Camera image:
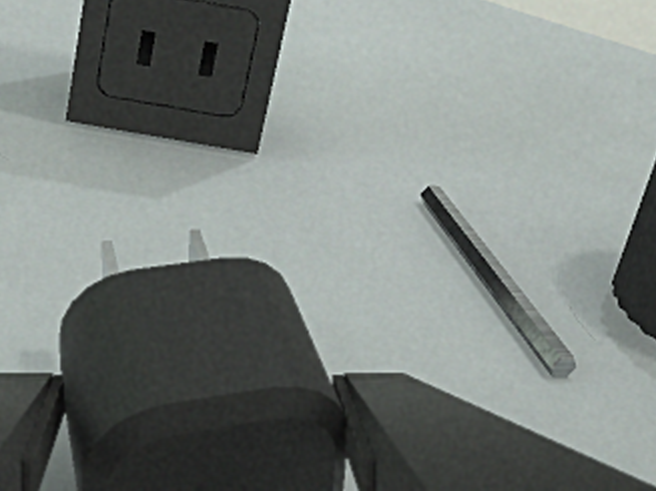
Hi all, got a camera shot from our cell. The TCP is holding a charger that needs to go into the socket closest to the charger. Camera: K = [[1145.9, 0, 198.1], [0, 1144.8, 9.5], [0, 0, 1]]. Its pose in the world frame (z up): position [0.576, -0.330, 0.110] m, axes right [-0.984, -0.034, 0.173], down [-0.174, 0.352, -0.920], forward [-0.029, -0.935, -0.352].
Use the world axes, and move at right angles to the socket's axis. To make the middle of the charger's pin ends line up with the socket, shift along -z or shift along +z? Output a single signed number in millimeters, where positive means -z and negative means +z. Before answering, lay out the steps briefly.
Move right ≈ 0.0 mm, along [-1.00, 0.00, 0.04]
Move farther from the camera ≈ -1.2 mm, along [-0.04, 0.00, -1.00]
z: 0.0 × 0.04 + -1.2 × -1.0 = 1.2 mm
So: -1.2
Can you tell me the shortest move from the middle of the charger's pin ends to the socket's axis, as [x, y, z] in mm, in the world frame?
[0.0, 0.0, 1.2]
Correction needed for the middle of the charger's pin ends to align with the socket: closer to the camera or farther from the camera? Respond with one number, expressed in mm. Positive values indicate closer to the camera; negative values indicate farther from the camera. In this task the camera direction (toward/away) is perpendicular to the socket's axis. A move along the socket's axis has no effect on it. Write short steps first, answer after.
Tip at (150, 251), socket at (177, 53)
Gap along the axis ≈ 70.5 mm
Pushed straight in, it lands at (176, 59)
Its miss has a component of 5.3 px farther from the camera
Scale that way ≈ 4.57 px/mm
Offset = 5.3 / 4.57 = 1.2 mm
So: 1.2
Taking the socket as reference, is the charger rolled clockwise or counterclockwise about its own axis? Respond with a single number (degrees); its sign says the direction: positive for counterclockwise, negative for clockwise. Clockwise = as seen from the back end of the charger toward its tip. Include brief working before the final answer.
Across its tip, its midline runs from (101, 257) to (198, 244)
Matched to the socket, that would run from (101, 250) to (197, 251)
So it's rolled about 10° counterclockwise
So: 10
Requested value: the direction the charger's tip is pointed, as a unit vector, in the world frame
[0.26, -0.96, 0.06]
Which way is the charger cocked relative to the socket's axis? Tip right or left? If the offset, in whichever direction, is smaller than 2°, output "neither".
Left
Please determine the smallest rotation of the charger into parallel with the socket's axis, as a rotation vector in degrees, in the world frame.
[3, 0, -15]
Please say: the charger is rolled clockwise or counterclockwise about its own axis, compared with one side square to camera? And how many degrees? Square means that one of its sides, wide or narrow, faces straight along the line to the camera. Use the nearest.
12° clockwise
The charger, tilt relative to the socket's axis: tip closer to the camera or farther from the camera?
Closer
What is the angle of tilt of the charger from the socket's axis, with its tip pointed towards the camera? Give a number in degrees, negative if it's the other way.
4
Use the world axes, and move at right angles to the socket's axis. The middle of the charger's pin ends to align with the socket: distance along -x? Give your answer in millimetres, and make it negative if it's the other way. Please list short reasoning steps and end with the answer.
Move right ≈ 0.0 mm, along [-1.00, 0.00, 0.04]
Move farther from the camera ≈ -1.2 mm, along [-0.04, 0.00, -1.00]
x: 0.0 × -1.0 + -1.2 × -0.04 = 0.0 mm
So: 0.0
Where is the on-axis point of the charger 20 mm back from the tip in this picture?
(178, 347)
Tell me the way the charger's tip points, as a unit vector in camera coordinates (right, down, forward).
[-0.21, -0.44, 0.87]
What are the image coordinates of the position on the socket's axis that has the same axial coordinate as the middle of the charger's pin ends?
(151, 244)
